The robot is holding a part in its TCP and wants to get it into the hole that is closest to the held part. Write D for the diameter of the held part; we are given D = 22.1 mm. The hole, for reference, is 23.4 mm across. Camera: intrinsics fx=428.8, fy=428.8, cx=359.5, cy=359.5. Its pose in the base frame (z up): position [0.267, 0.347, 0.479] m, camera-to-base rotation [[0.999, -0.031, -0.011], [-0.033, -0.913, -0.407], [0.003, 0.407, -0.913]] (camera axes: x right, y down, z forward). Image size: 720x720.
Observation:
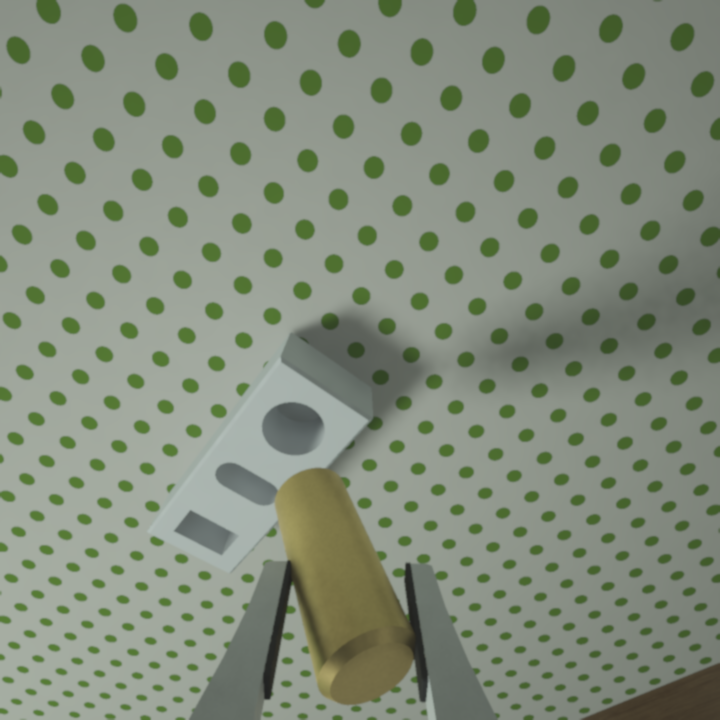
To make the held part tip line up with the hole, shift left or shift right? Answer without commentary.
Left
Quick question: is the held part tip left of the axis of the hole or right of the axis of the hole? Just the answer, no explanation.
Right
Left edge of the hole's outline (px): [262, 423]
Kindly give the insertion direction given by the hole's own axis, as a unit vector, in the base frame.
[0.00, 0.00, -1.00]
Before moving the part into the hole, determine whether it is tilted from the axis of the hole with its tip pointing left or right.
Left
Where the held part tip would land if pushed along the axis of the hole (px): [317, 440]
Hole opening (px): [293, 429]
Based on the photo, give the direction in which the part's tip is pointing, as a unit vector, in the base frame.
[-0.33, 0.03, -0.94]
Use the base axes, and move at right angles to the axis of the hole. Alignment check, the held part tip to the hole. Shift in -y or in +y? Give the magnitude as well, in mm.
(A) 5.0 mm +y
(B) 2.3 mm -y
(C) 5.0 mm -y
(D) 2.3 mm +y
A
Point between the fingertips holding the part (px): [348, 570]
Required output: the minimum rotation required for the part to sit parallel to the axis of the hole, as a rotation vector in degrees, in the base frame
[-2, -19, 0]
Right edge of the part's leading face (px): [336, 491]
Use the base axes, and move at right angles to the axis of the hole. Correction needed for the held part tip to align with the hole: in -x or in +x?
-x
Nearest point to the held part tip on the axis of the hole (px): [280, 481]
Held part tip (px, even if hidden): [308, 492]
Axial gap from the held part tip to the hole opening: 28.7 mm
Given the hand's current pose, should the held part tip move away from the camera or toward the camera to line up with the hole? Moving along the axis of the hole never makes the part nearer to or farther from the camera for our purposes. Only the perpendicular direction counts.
Toward
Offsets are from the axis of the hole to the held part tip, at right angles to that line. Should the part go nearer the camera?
Yes
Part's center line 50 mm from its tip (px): [363, 647]
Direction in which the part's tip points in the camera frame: [-0.33, -0.40, 0.85]
